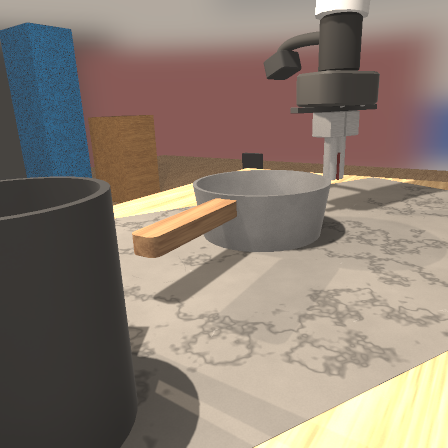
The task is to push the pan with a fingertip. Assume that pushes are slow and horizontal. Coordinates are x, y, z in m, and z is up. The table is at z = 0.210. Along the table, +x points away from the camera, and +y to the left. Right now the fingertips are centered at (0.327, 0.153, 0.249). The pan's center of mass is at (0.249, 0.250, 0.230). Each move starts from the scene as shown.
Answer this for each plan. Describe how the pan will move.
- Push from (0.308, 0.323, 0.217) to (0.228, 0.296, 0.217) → It slides, and turns counterclockwise by about 30° (seen from above).
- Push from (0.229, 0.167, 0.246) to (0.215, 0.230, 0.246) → It slides, and turns clockwise by about 25° (seen from above).
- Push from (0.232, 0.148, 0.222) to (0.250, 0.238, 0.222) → It slides along with almost no turn.
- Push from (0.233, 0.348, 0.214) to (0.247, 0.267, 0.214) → It slides along with almost no turn.
